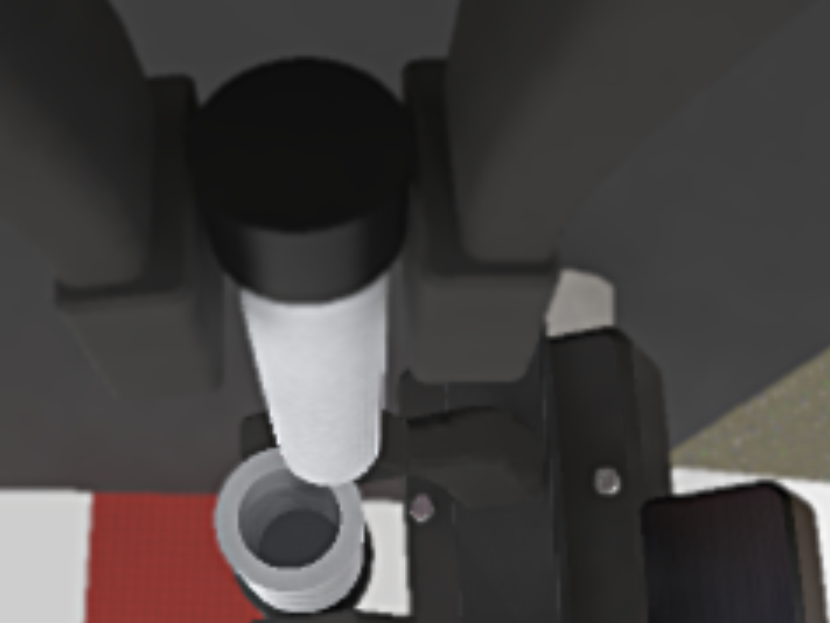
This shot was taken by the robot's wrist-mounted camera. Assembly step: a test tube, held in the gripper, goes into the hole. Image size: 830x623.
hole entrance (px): (289, 518)
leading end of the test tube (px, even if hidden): (329, 438)
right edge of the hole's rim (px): (341, 517)
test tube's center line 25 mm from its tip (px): (319, 342)
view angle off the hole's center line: 11.2 degrees
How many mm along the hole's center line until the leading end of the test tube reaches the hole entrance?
Unclear from nearly end-on: about 0 to 9 mm. A side view would settle it.
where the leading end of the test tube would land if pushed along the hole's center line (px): (331, 452)
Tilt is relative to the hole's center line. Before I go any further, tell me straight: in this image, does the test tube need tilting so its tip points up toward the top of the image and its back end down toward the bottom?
Yes
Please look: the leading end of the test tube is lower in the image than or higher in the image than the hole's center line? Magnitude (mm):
7 mm higher
